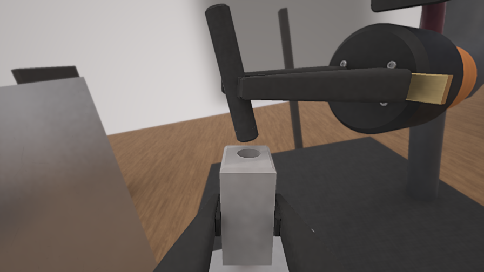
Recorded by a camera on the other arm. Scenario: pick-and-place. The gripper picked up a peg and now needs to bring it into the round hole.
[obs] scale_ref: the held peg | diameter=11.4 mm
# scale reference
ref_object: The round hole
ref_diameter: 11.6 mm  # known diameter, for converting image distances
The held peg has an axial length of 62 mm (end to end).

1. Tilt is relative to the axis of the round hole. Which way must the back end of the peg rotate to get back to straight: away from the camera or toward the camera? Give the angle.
Toward the camera, 2°
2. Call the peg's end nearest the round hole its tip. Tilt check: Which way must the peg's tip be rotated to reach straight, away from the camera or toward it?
The tip must be rotated 2° away from the camera.
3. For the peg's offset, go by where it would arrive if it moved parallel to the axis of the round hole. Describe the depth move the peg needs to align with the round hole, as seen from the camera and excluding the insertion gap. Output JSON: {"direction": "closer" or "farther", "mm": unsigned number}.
{"direction": "closer", "mm": 5.2}
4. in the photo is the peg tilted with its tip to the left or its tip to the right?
right
